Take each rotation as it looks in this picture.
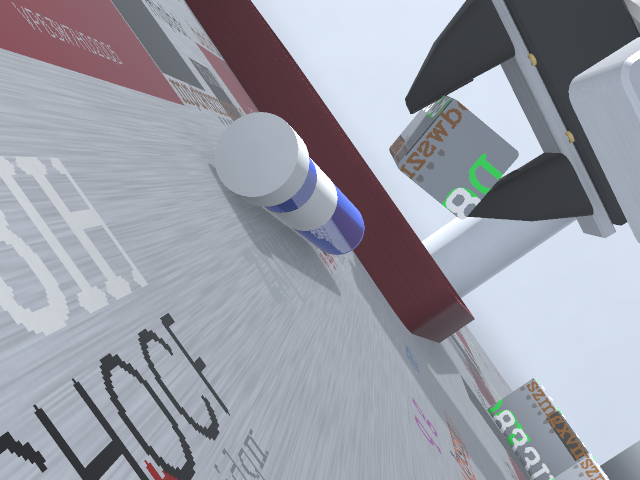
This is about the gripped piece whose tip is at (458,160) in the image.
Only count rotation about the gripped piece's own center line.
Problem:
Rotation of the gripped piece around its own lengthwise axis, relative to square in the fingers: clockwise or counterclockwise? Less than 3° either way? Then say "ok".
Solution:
Counterclockwise
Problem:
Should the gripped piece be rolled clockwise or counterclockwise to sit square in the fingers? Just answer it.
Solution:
Clockwise
